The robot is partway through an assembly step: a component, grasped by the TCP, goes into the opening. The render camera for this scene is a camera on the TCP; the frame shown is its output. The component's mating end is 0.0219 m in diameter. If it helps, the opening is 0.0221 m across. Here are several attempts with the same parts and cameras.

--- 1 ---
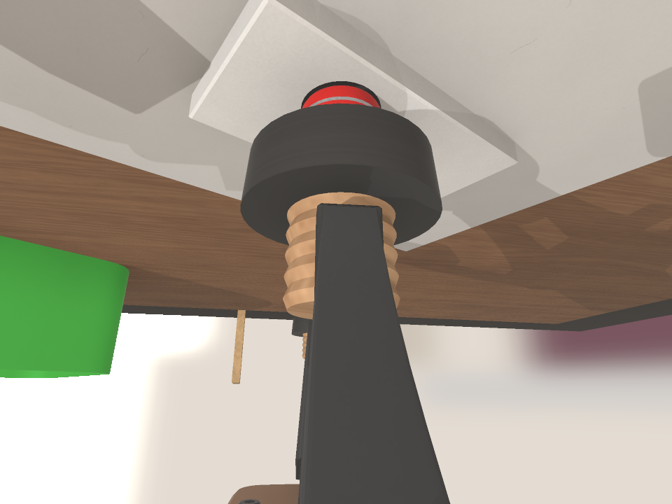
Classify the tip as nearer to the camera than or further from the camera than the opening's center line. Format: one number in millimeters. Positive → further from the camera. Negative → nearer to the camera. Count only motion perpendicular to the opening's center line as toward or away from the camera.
-0.1
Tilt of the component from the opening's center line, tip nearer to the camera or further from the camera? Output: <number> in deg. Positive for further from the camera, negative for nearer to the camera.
0
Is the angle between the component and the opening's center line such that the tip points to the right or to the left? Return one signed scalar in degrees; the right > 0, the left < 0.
0
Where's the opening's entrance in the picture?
(341, 111)
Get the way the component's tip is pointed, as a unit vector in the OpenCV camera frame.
[0.00, -0.94, 0.34]

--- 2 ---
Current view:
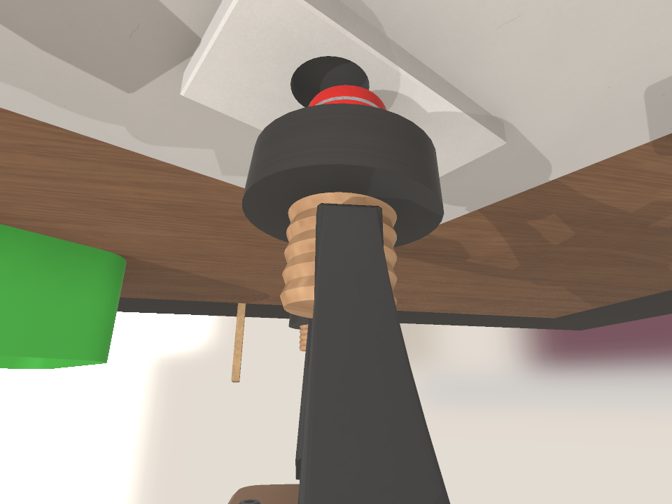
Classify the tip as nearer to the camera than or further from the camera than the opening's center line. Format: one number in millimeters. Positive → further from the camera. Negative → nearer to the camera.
0.6
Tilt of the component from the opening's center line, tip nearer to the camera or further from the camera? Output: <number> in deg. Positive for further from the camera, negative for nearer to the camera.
0
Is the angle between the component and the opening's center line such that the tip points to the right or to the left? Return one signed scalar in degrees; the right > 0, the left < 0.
3
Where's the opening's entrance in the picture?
(330, 88)
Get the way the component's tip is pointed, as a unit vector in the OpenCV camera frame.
[0.04, -0.94, 0.33]

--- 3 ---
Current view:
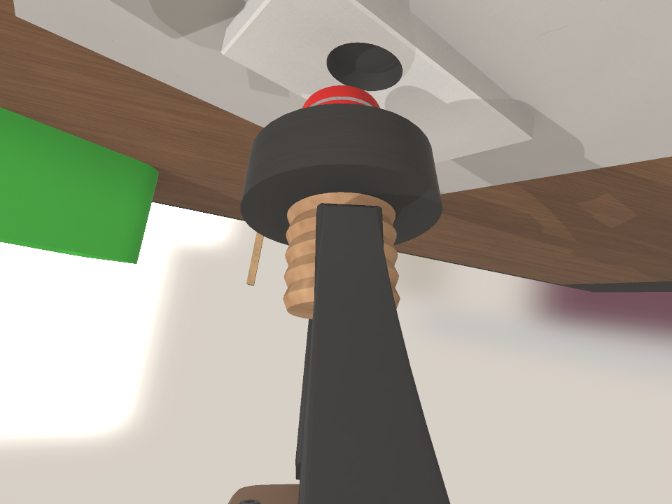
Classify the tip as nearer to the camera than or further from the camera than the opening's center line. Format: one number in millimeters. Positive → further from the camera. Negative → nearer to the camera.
-2.1
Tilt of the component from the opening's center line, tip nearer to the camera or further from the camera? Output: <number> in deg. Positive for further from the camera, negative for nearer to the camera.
12
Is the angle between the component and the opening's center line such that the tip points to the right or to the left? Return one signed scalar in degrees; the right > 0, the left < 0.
-9
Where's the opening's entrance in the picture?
(364, 69)
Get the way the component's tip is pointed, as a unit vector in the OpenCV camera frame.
[0.00, -0.94, 0.34]

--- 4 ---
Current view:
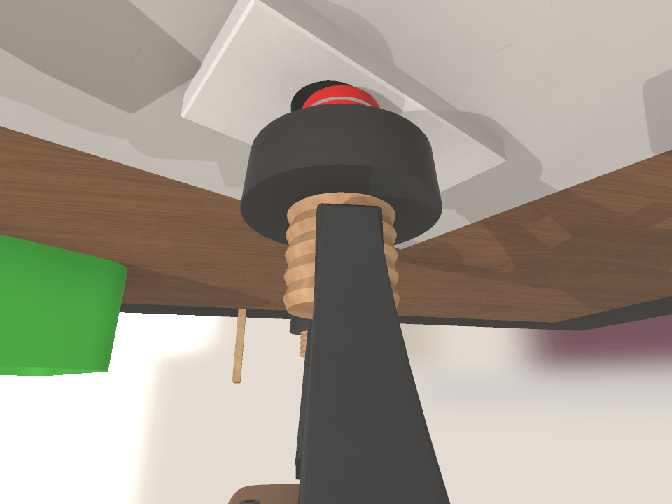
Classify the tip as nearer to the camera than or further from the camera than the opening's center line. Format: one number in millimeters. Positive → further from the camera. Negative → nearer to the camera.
-1.7
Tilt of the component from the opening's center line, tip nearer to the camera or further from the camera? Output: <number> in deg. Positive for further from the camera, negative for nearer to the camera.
0
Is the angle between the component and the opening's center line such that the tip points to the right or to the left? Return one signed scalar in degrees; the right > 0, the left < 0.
0
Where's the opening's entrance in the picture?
(330, 110)
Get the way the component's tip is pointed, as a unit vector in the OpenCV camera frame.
[0.00, -0.94, 0.34]

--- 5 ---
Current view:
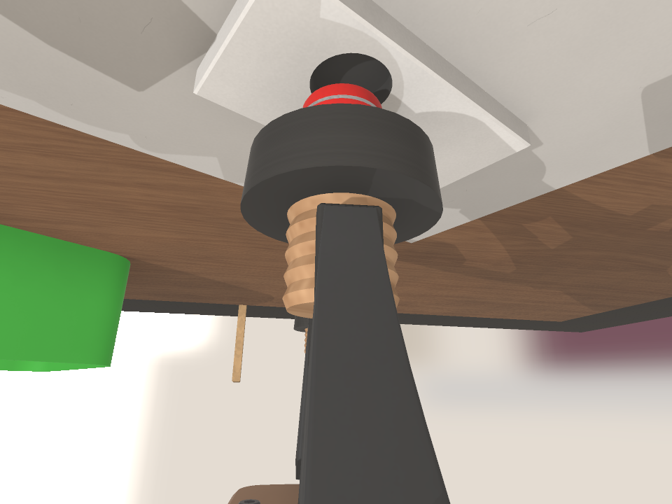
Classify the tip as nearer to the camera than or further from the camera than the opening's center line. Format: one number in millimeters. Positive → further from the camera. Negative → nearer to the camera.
4.0
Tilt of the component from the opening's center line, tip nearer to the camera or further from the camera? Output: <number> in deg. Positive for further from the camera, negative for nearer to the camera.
-1
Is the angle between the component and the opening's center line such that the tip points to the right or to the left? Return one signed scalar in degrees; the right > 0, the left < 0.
0
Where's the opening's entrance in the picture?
(350, 86)
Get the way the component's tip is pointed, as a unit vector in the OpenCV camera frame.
[0.01, -0.95, 0.32]
